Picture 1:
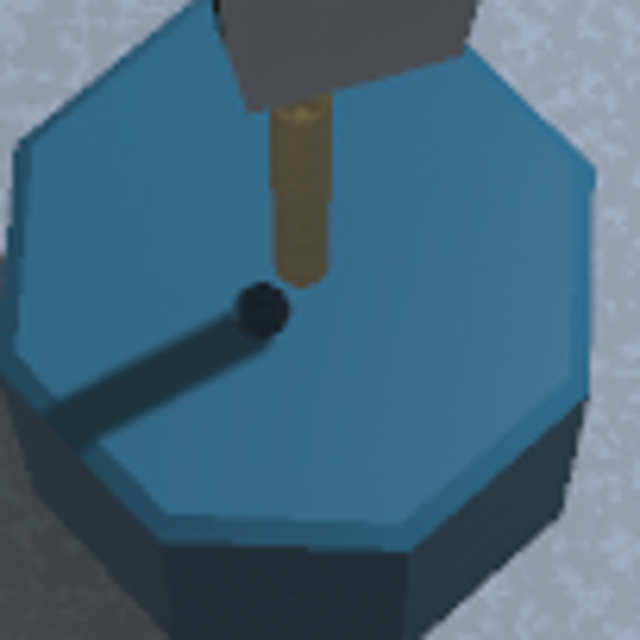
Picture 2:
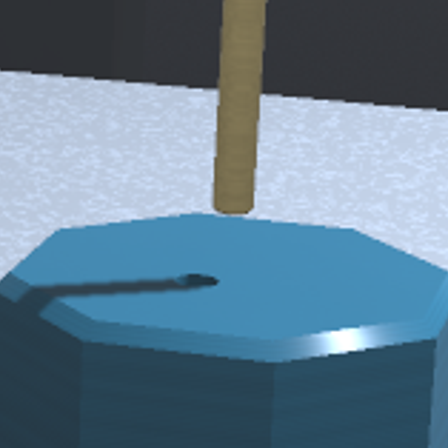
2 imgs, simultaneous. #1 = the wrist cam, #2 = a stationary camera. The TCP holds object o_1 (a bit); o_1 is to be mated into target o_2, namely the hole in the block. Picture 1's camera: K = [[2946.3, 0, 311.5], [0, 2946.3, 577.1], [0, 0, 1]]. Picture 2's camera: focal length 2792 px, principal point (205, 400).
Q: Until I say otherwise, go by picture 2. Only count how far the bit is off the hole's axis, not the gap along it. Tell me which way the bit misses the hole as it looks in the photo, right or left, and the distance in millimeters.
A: Right, 3.8 millimeters
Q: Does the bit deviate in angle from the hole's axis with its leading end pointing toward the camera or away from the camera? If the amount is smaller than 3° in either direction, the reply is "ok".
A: ok
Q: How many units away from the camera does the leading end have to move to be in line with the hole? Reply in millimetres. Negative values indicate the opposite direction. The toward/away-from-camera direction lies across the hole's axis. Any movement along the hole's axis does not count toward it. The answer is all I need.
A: -0.1
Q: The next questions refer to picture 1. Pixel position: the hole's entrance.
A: (261, 310)
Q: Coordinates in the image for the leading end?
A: (301, 263)
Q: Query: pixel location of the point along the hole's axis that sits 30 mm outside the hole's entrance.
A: (251, 165)
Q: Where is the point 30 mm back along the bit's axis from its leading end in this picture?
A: (300, 106)
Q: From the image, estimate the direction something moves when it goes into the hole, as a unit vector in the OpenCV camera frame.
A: [0.01, 0.30, 0.96]
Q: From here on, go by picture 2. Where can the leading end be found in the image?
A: (232, 210)
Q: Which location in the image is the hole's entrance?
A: (197, 280)
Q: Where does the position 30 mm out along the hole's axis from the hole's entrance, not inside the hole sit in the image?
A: (208, 27)
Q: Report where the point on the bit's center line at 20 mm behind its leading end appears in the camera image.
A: (242, 41)
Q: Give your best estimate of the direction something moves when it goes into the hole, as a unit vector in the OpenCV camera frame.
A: [-0.04, 0.94, 0.32]
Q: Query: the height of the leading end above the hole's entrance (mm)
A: 8.6 mm
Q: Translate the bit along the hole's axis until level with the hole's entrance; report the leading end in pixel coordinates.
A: (229, 281)
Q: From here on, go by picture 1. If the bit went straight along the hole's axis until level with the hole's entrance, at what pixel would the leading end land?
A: (303, 302)
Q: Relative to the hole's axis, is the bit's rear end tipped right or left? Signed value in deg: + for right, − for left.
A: +1
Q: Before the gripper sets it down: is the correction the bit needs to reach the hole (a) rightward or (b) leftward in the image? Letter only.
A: b
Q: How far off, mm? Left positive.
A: -3.7 mm
